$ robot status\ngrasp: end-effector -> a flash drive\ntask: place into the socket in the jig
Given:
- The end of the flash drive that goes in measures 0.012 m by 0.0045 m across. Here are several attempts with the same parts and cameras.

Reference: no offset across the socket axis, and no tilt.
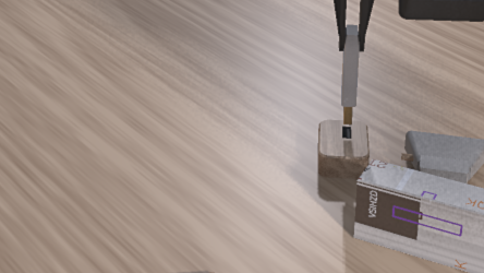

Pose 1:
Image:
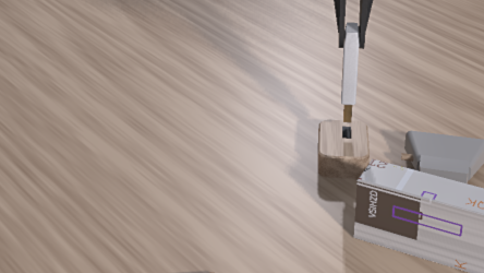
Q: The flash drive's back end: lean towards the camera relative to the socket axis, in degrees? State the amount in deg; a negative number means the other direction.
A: 0
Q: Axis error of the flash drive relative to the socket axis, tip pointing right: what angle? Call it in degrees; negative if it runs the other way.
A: 0
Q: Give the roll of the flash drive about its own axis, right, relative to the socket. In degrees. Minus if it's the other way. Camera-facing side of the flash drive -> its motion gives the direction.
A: -2
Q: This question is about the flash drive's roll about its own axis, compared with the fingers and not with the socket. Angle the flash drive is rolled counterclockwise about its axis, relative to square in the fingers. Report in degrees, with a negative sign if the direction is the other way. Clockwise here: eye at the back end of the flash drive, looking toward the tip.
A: -2
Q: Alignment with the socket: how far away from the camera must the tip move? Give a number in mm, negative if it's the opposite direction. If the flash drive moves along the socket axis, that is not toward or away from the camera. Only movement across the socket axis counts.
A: -0.1
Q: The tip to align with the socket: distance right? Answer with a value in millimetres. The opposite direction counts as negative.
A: 0.1

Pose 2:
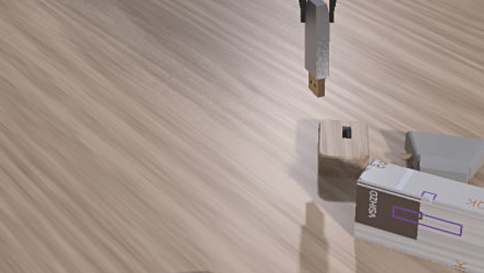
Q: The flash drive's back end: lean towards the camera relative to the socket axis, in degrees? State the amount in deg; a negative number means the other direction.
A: -1
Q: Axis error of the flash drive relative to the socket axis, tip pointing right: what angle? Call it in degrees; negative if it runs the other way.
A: 2
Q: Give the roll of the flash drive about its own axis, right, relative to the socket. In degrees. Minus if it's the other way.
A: 26
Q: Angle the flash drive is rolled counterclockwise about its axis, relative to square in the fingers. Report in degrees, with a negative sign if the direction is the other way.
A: 26
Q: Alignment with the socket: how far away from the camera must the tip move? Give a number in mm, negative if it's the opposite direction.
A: -4.9
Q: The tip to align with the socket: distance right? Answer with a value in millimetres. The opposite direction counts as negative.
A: 17.3

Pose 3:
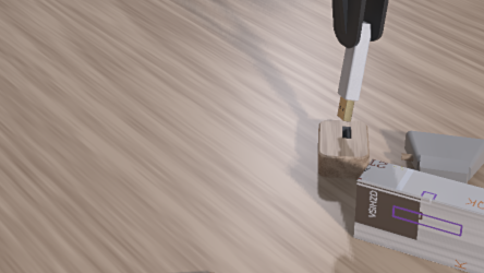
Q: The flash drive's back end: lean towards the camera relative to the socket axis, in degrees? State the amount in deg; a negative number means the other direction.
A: -19
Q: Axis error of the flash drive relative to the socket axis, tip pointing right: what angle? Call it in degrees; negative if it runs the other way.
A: -7
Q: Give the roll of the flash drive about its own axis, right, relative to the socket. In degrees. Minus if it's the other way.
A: 14
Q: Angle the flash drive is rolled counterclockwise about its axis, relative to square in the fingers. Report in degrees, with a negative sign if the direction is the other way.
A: -20
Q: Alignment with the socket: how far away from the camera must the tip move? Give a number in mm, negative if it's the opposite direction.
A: -0.3
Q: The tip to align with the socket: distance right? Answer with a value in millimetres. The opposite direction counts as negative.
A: 2.0

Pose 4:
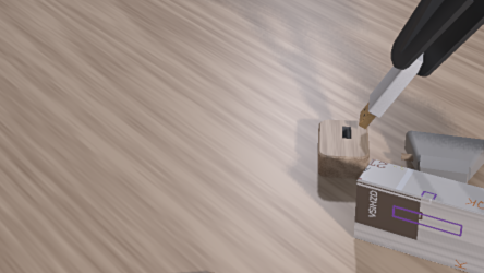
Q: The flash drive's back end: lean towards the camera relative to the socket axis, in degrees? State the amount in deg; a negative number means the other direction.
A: 8
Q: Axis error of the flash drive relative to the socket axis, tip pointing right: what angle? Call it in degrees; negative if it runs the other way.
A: -29
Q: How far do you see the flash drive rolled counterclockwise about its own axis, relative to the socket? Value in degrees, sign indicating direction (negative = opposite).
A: -4
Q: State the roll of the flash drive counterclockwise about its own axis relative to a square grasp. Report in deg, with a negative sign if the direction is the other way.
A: -19
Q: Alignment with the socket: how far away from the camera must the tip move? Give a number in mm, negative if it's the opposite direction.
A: -3.9
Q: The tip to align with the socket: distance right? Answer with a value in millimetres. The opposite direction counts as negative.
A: -8.2

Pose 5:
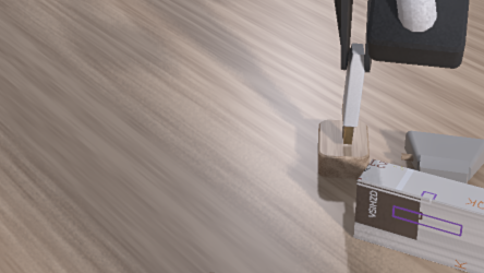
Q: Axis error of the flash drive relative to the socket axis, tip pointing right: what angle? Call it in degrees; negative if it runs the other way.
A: -3
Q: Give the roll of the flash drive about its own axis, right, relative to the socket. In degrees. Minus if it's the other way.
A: 2
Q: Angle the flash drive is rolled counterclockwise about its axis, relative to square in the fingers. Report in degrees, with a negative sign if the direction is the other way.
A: 9
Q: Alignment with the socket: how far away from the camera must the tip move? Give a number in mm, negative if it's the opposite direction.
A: 12.9

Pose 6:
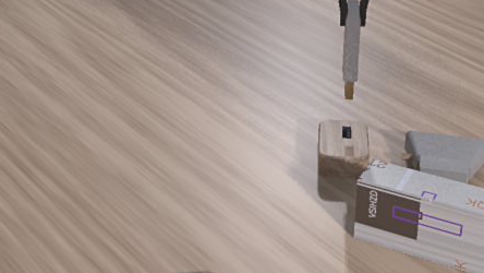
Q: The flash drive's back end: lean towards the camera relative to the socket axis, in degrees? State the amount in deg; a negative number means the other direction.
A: 0
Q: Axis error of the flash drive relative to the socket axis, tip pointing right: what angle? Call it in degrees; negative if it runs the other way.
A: 0
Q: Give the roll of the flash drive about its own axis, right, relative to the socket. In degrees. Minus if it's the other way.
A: 0
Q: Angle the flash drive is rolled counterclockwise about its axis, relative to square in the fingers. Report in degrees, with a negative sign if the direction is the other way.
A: 0
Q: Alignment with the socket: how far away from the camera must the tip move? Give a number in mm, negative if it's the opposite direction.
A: -10.2

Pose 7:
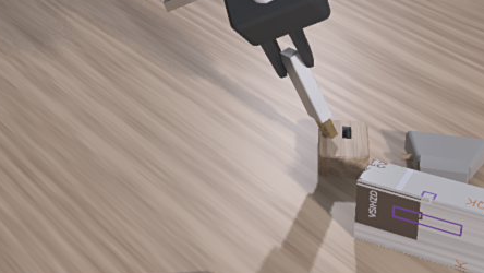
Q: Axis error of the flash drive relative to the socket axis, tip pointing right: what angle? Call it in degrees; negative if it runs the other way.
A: 25
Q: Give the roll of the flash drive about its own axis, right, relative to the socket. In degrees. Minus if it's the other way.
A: 31
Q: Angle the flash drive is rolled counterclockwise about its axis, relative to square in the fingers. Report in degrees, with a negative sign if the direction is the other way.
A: 31
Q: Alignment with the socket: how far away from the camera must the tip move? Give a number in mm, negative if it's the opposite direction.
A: 5.8
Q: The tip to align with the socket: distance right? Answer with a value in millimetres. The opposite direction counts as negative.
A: 9.1
